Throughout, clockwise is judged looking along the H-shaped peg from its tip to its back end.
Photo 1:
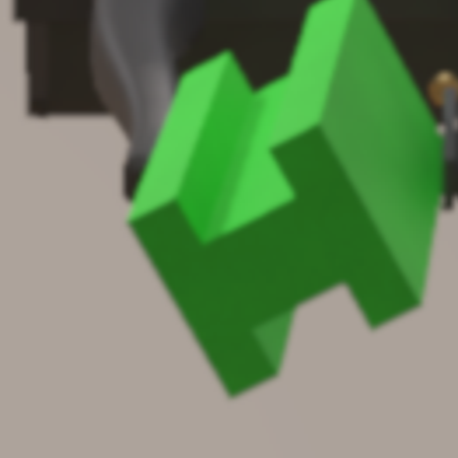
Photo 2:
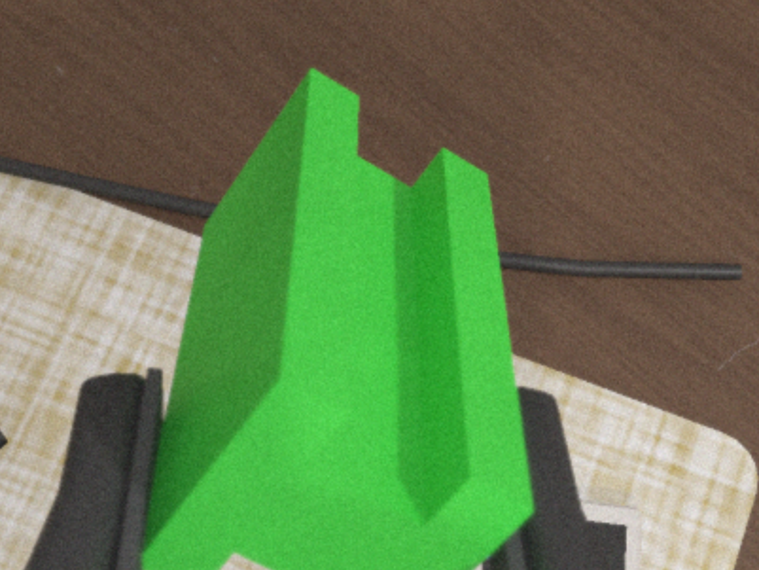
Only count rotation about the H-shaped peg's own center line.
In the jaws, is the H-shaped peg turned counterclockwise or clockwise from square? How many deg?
29.5° counterclockwise
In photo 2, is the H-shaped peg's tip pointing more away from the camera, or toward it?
Away
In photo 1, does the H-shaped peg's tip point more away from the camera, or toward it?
Toward
